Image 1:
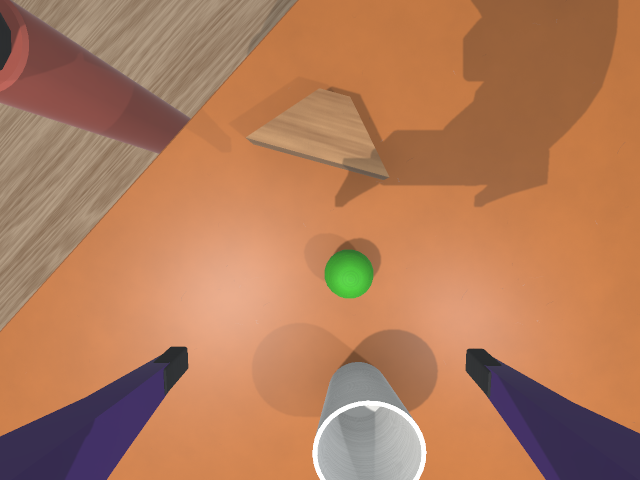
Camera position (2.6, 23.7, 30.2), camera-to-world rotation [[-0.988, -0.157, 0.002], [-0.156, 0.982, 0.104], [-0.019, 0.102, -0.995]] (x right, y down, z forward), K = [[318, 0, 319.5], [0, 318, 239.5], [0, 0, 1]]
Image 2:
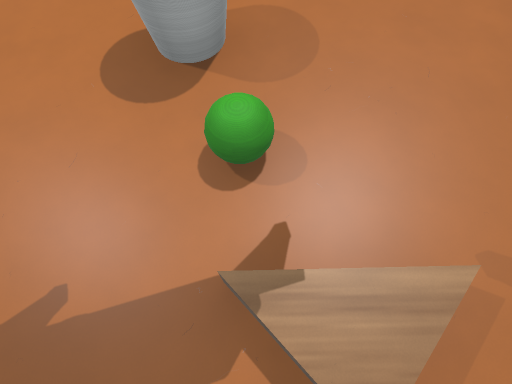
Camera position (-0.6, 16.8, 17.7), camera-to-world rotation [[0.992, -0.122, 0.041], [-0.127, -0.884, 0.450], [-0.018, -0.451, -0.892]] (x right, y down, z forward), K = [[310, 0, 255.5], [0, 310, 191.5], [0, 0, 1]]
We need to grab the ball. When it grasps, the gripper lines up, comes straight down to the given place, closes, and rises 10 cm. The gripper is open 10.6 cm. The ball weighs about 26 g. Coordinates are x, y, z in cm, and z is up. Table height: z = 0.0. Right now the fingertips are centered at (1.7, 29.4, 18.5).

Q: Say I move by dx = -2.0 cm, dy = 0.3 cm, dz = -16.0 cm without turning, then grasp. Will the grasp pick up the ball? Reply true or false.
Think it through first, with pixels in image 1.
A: Open fingertips: (288, 279) and (408, 280)
Their height above the table: 2.5 cm
Way in: clear.
The fingers overlap it by 1.9 cm from their tips.
Width at the pads: 4.2 cm
Once gripped, the pads press on it about 10° from head-on.
Weight: about 26 g
Center of mass: (348, 273), 0.5 cm horizontally from the middle of where it's gripped
The pads can hold that.
Answer: true

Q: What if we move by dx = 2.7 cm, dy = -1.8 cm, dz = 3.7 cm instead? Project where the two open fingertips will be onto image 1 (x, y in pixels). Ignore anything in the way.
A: (35, 345) and (439, 348)

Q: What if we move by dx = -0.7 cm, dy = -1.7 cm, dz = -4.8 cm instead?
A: (244, 287) and (446, 288)

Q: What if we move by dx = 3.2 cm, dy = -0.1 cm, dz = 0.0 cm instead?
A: (106, 341) and (381, 343)

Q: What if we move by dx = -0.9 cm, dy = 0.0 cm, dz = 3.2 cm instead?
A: (172, 415) and (547, 419)
